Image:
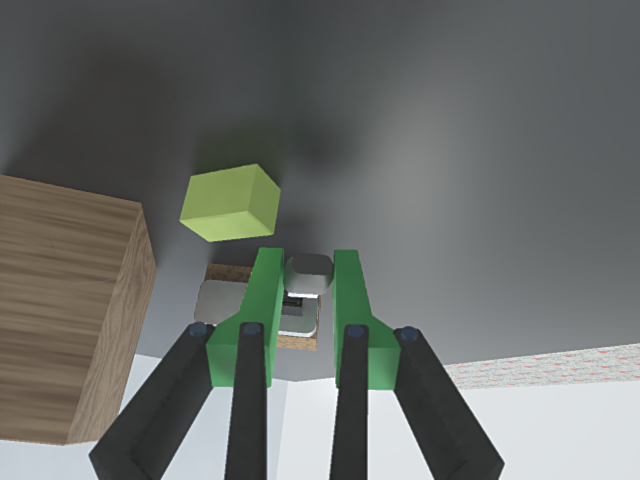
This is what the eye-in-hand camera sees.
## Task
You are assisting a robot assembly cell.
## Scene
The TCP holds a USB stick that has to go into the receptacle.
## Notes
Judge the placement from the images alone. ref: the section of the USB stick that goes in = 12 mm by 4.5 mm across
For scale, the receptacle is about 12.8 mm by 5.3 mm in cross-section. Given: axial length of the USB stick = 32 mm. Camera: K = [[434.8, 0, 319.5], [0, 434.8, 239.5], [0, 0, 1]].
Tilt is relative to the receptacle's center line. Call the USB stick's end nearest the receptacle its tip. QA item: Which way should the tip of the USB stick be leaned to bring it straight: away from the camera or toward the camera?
The tip should be leaned 2° toward the camera.

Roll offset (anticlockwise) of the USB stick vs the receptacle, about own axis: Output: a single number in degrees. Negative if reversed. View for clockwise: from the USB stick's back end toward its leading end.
5

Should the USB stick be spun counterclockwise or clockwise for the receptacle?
Clockwise

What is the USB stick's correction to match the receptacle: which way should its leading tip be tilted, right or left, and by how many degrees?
Right, 8 degrees

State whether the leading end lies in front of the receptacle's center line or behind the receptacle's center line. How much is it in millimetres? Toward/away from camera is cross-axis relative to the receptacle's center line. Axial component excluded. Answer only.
8 mm in front

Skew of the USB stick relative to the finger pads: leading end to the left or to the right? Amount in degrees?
7 degrees left

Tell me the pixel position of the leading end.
[302, 291]

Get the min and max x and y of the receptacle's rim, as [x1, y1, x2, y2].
[272, 291, 300, 304]

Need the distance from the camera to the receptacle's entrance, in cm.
21.2 cm

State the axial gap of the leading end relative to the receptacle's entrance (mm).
31

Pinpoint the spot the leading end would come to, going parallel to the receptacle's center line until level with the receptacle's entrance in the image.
[304, 312]
